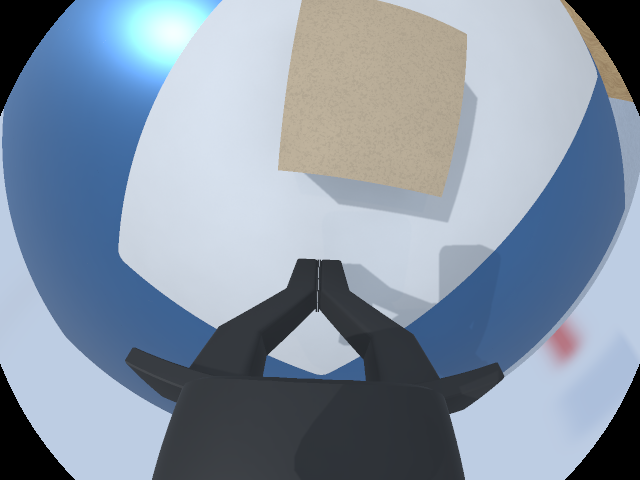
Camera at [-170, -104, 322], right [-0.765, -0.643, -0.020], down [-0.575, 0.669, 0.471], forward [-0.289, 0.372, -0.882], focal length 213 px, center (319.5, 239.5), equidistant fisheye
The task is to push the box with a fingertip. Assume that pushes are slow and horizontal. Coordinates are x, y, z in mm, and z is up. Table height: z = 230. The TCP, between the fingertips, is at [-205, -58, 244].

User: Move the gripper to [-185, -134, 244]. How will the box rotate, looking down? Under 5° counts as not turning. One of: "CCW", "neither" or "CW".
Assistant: CCW
